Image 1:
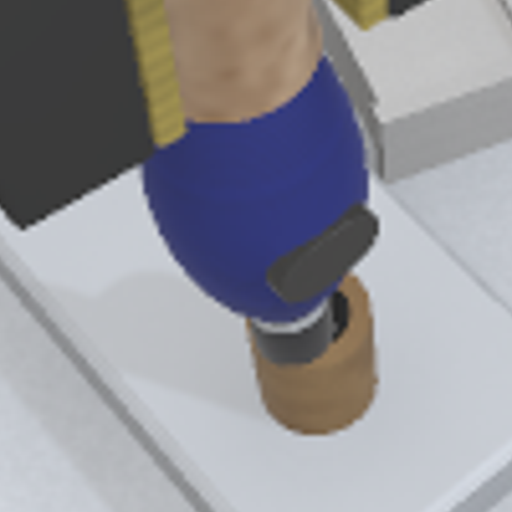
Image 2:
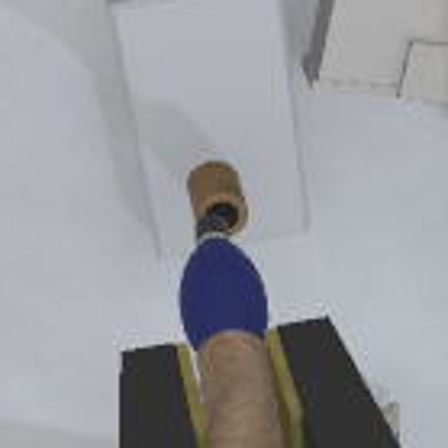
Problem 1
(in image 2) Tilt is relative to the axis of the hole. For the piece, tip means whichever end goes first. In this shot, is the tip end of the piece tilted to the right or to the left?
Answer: It's tilted to the right.
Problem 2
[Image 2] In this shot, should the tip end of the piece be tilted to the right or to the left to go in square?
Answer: It should be tilted to the left.
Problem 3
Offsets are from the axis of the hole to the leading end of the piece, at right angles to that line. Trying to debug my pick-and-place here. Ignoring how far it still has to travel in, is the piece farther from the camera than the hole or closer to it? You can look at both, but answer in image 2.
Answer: Farther
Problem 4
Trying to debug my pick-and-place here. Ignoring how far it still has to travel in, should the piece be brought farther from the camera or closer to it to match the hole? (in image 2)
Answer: Closer
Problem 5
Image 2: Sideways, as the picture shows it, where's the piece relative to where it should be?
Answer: Too far left
